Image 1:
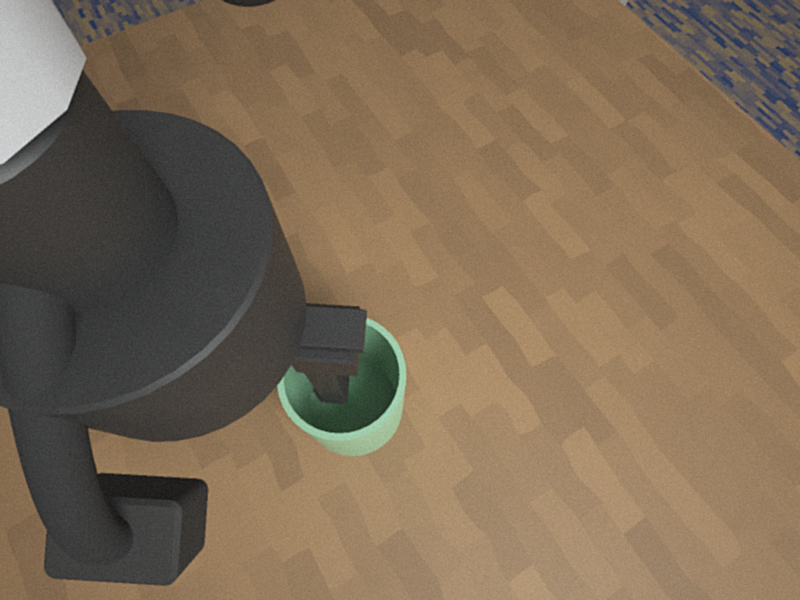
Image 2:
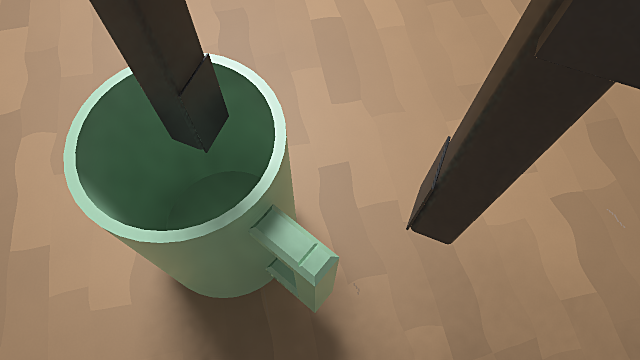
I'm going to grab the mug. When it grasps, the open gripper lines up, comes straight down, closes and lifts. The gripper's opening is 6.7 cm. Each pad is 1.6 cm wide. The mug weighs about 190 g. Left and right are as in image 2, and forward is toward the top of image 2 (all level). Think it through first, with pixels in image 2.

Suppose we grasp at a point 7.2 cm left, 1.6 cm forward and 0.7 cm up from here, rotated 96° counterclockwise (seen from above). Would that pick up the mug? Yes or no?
Open fingertips: (24, 208) and (132, 36)
Their height above the table: 9.5 cm
Way in: clear.
Between the pads: nothing. They close 0.3 cm short of it.
Answer: No
